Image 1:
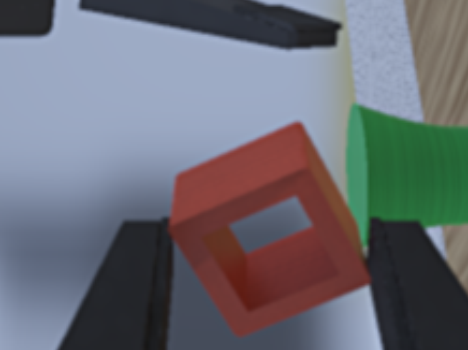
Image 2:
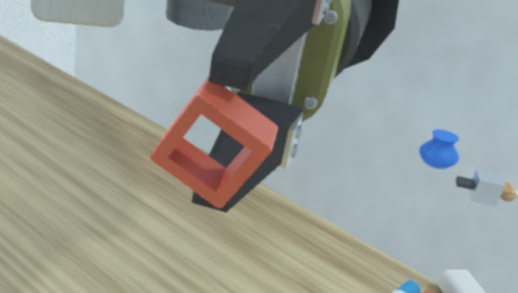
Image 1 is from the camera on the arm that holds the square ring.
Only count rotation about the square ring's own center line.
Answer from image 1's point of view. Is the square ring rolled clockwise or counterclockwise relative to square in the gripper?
counterclockwise
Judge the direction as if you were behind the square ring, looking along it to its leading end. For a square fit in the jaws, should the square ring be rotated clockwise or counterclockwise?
clockwise
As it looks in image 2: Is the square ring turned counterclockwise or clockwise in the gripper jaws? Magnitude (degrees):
27° clockwise
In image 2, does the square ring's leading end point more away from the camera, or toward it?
toward
